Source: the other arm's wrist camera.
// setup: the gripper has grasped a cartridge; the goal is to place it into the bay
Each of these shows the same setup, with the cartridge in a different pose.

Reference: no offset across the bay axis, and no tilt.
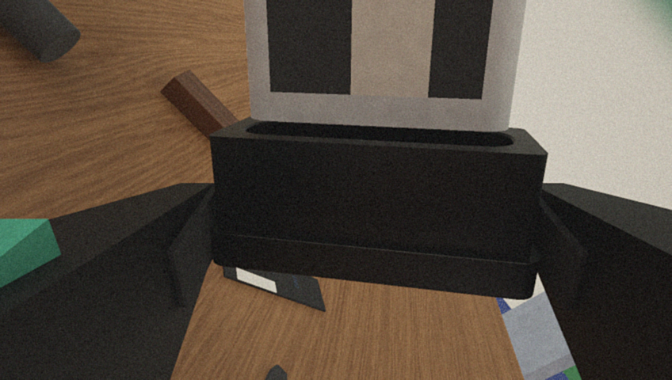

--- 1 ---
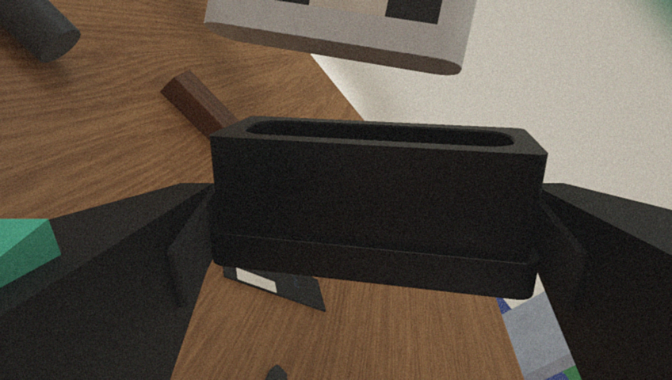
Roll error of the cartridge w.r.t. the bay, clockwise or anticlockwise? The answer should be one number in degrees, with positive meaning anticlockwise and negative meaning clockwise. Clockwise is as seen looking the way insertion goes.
0
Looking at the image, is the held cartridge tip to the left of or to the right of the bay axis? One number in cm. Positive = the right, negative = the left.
-0.8
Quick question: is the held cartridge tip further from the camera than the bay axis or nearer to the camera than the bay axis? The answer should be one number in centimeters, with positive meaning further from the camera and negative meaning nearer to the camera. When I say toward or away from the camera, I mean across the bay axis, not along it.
0.2

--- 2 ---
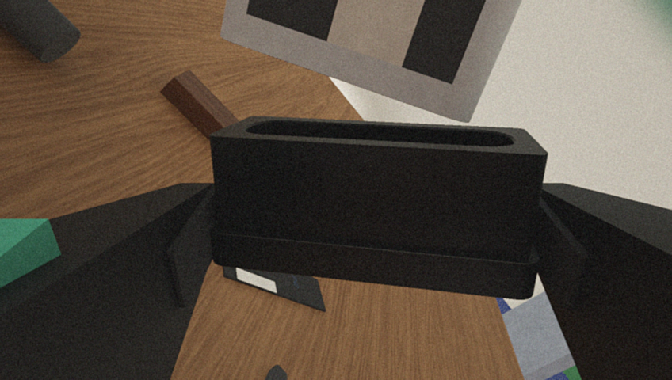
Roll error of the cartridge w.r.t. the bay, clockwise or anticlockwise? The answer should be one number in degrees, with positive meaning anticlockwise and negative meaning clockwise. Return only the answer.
-1
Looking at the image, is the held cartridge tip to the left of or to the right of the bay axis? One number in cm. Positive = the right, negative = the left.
-0.5
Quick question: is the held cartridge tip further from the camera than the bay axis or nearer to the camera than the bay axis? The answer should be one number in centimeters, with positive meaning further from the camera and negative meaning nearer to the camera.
0.0

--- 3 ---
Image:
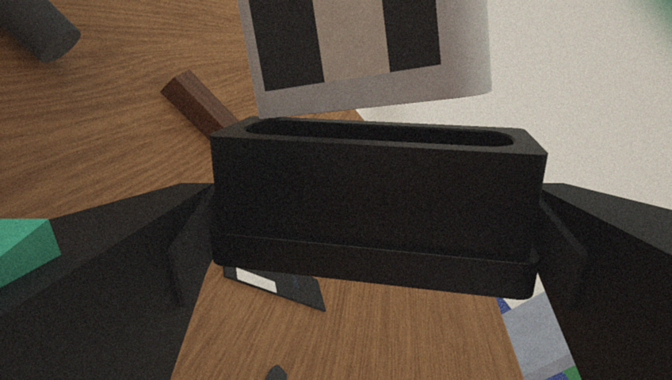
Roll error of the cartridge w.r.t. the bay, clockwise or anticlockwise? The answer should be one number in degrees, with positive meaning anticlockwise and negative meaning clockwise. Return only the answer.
-21
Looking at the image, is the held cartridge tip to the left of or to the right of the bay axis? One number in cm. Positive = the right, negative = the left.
-0.2
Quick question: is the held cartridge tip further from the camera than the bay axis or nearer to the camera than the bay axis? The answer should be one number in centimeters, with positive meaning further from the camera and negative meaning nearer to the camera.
0.1

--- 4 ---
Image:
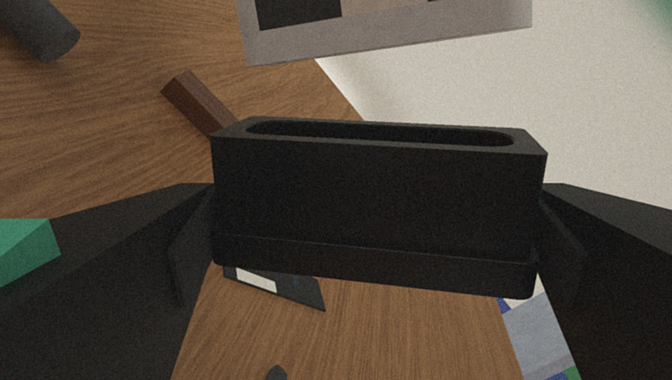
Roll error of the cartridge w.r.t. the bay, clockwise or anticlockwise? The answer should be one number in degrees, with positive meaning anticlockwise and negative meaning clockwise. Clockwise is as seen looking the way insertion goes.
-7
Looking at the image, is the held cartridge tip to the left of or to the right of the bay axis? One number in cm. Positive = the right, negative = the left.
0.0
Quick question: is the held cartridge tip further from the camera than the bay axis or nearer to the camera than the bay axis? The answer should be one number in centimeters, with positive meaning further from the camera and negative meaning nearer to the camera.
-0.4

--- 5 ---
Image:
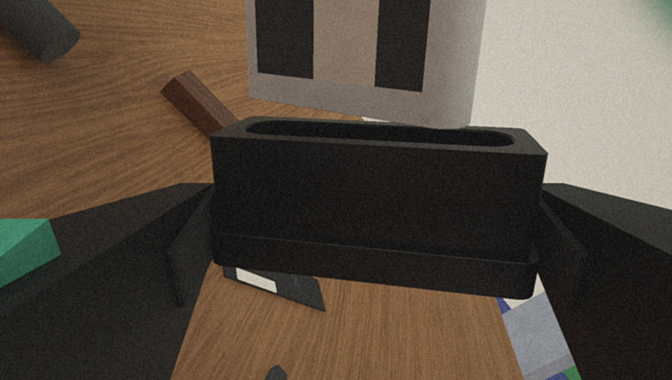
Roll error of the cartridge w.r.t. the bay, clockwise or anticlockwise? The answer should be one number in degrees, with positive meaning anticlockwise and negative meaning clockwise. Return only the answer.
-25
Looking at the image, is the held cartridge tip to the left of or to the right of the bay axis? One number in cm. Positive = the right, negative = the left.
-0.5
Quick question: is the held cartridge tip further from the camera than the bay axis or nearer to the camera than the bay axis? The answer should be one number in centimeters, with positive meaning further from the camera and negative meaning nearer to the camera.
0.2
